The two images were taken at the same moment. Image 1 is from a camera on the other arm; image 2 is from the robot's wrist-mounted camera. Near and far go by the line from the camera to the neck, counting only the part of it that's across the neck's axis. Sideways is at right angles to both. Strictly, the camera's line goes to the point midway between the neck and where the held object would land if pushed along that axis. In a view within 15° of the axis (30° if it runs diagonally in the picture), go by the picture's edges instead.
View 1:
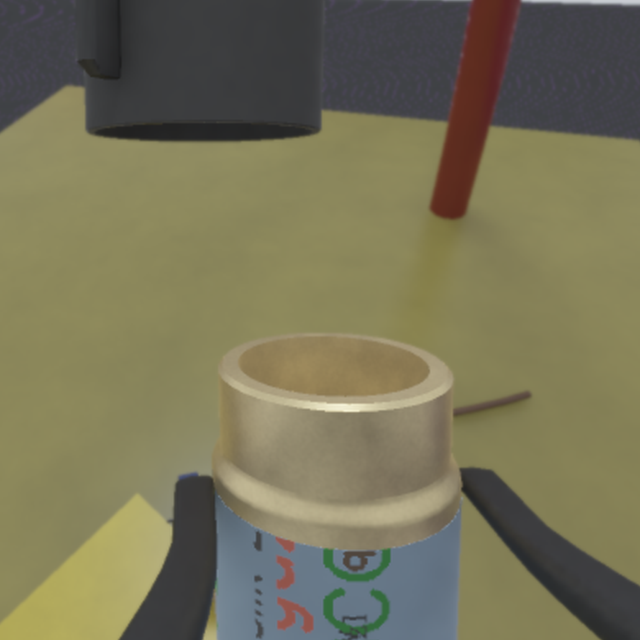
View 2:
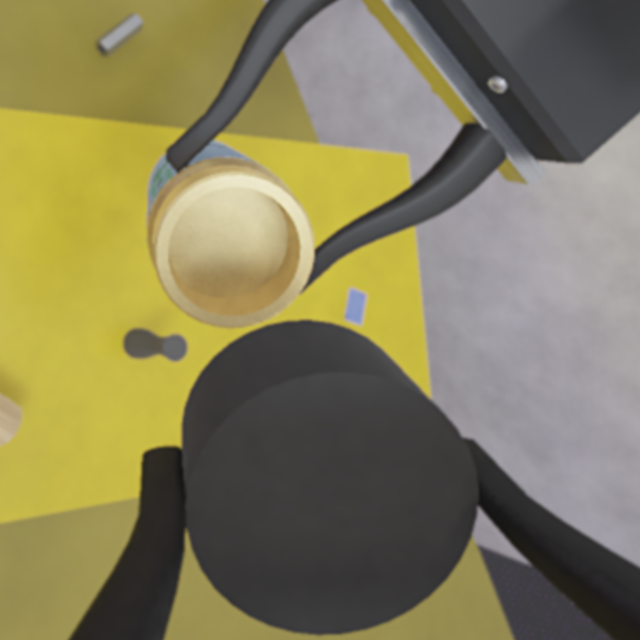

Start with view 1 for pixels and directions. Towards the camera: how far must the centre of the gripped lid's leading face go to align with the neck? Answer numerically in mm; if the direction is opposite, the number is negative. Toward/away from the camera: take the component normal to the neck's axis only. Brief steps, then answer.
View 1: leading end at (203, 134), neck at (330, 361)
View 2: leading end at (297, 430), neck at (234, 253)
Let g be the gap along the axis, d the offset away from view 1's camera, and s the offset to the right in view 1
s ≈ -24.2 mm
In view 1 it looks 44.6 mm out along the axis: 0.95 g + 0.31 d + 0.04 s = 44.6
In view 2 it looks -6.2 mm across the axis (right is positive): -0.99 d - 0.11 s = -6.2
Solving: g = 45.0 mm, d = 9.0 mm
Answer: 9.0
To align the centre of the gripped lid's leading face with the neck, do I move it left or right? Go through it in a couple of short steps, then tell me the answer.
Leading end at (203, 134), neck at (330, 361)
Gap along the axis ≈ 44.9 mm
Pushed straight on, it lands at (209, 347)
Its miss has a component of 119.6 px left
Scale that way ≈ 4.94 px/mm
Offset = 119.6 / 4.94 = 24.2 mm
Answer: right
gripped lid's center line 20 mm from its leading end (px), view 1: (203, 31)
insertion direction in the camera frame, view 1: [0.03, 0.99, 0.14]
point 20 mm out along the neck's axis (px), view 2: (246, 275)
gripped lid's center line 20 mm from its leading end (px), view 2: (325, 494)
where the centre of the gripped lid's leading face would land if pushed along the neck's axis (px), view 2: (257, 340)
